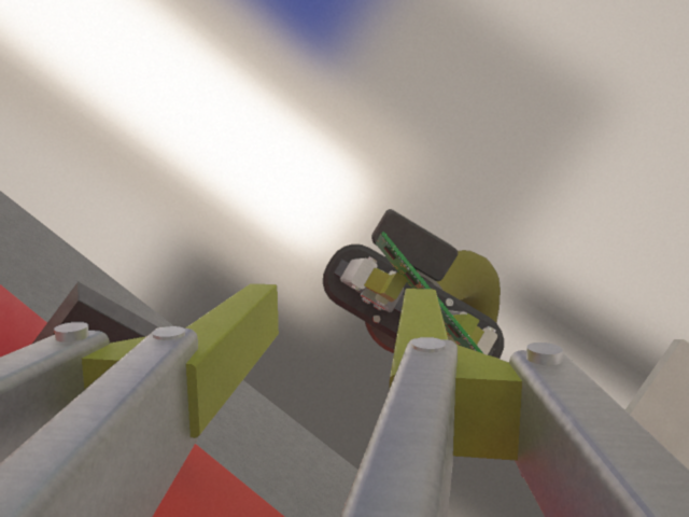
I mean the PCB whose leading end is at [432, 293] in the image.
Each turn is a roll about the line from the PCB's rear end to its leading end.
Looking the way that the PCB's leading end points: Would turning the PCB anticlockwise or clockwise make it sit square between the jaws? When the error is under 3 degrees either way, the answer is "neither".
Clockwise

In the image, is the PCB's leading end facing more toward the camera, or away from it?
Toward
